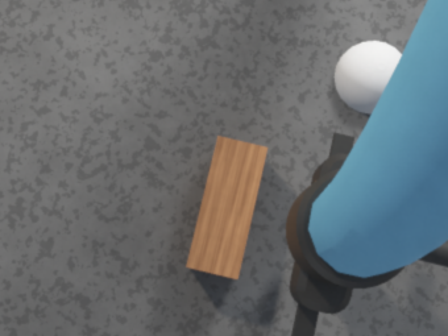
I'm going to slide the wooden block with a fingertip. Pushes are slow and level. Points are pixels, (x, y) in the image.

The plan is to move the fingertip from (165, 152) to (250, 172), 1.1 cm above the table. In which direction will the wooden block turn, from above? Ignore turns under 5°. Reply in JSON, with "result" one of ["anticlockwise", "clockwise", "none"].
{"result": "clockwise"}
